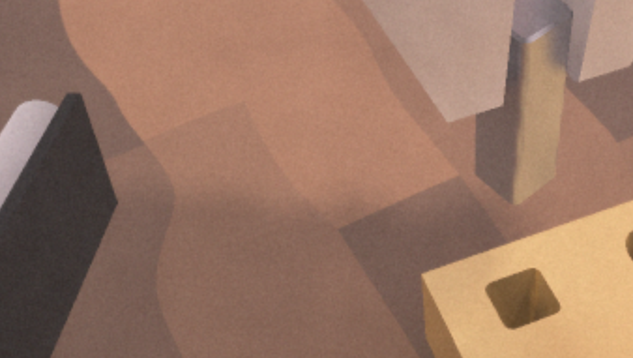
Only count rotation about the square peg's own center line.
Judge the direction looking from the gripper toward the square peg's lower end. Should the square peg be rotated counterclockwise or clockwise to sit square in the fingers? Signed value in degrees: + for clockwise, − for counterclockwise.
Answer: 20
